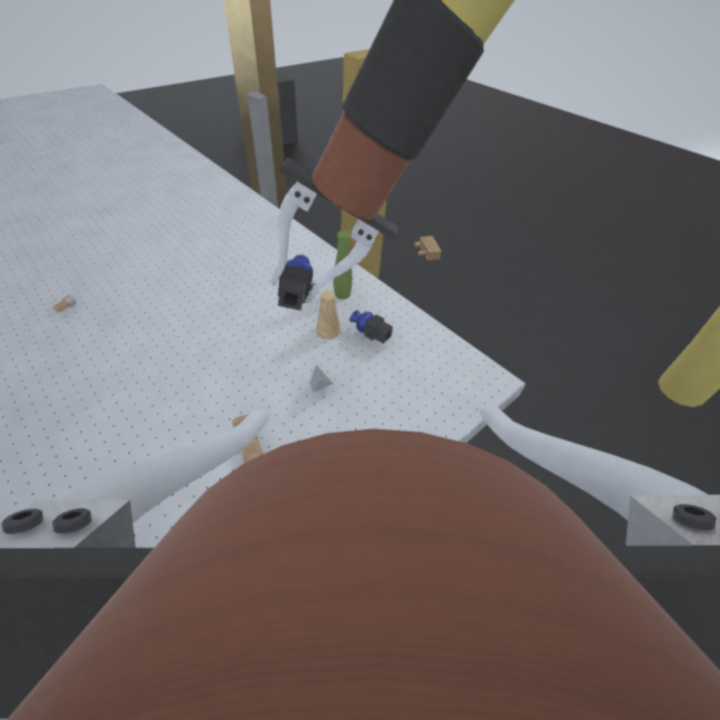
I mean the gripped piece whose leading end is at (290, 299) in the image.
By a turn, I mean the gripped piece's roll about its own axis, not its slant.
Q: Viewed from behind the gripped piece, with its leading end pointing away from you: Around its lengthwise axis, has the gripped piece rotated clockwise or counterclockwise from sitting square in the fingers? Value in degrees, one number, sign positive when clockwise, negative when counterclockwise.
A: 18
